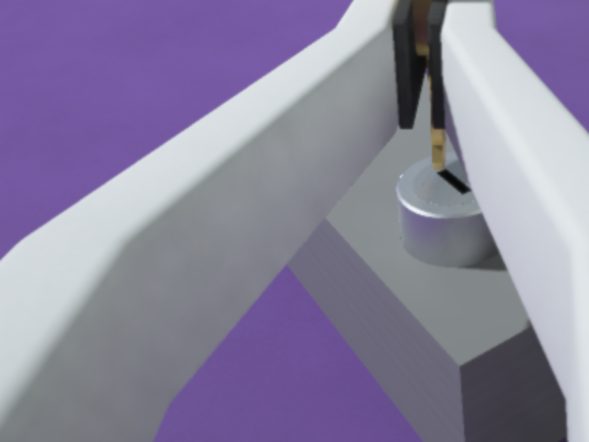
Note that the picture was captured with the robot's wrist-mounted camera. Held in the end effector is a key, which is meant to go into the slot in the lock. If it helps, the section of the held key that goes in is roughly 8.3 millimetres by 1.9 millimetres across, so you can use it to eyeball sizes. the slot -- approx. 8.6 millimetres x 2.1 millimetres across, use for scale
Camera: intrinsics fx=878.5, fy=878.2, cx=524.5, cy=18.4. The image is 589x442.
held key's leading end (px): [439, 165]
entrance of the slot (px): [454, 181]
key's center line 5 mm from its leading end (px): [438, 141]
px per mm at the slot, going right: 5.8
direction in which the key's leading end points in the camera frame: [0.00, 0.91, 0.41]
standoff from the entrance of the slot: 1 mm
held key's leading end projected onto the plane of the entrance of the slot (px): [440, 171]
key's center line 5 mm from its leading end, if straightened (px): [437, 141]
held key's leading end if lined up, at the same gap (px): [453, 175]
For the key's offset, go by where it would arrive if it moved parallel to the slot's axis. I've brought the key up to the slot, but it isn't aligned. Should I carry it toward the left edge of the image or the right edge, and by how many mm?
The right edge, 2 mm
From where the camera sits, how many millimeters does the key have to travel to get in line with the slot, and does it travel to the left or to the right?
2 mm, to the right
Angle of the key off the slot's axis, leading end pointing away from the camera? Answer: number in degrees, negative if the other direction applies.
1.0
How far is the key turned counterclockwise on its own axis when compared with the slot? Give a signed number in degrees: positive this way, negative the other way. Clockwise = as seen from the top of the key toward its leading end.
-36.7
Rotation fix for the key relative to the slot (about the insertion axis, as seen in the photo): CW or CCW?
CCW
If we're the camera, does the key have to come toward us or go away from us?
toward us
